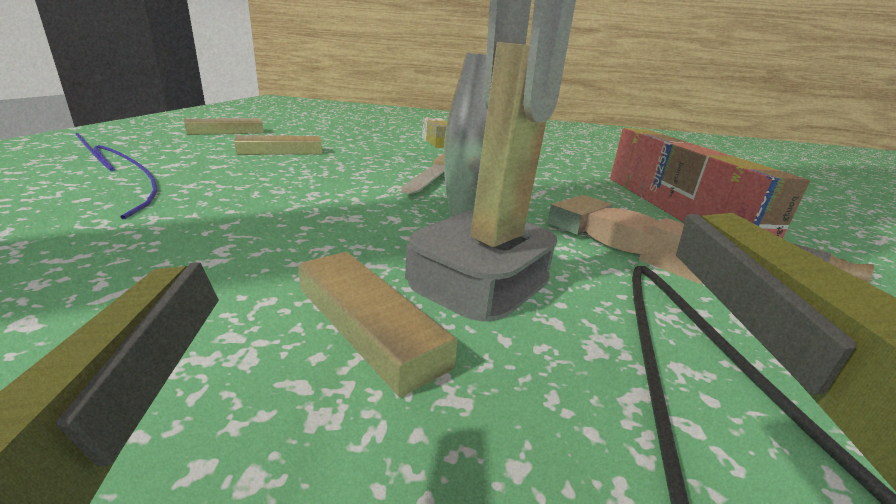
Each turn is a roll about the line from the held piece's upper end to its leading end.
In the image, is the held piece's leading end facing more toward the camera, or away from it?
away
